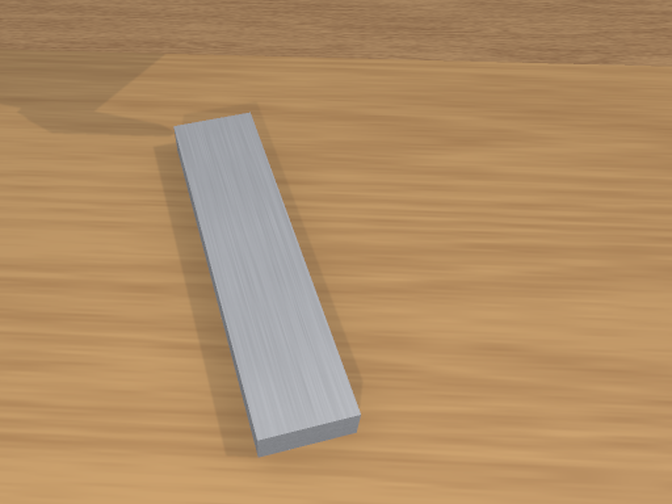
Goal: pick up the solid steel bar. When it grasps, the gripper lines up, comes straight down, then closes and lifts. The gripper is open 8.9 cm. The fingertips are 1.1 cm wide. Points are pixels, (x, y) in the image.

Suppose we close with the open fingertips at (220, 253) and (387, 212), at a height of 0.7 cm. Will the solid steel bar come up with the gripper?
No
